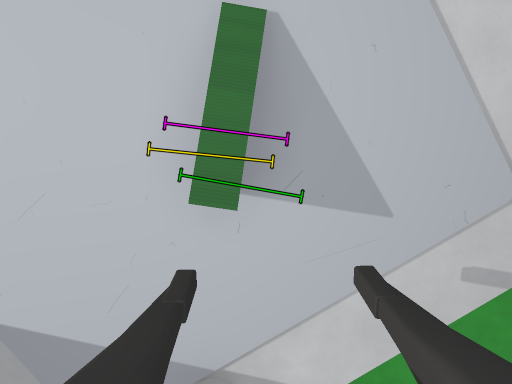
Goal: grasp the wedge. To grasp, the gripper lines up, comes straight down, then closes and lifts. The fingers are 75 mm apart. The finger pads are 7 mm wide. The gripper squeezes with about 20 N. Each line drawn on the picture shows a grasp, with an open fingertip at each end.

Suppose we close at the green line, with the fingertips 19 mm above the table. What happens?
It's held firmly, and lifts cleanly.
